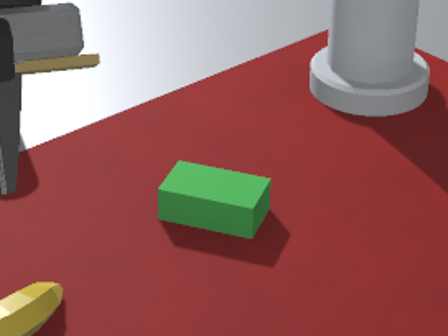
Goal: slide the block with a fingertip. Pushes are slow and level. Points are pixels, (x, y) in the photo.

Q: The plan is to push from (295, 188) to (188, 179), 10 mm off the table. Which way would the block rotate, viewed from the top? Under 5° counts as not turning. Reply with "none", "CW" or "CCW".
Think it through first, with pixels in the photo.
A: In the photo, it goes mostly left.
The center of mass is at (214, 198).
The push's line passes above the center of mass.
Pushing left, above the center of mass, turns it counterclockwise.
Answer: CCW
